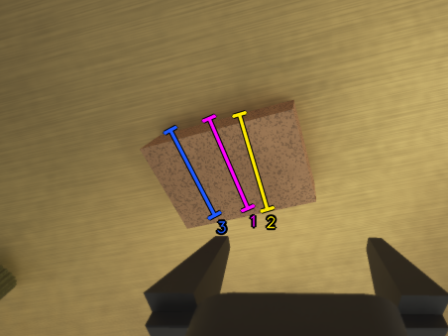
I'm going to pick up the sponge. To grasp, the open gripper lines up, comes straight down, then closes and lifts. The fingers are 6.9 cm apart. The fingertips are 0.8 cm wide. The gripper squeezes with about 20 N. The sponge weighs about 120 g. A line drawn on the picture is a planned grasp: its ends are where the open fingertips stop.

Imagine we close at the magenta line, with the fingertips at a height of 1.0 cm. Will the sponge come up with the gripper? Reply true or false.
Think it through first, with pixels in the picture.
Open fingertips: (209, 118) and (247, 208)
Way in: clear.
The fingers overlap it by 1.7 cm from their tips.
Width at the pads: 6.1 cm
Once gripped, the pads press on it head-on.
Weight: about 120 g
Center of mass: (237, 168), 0.6 cm horizontally from the middle of where it's gripped
The pads can hold that.
Answer: true
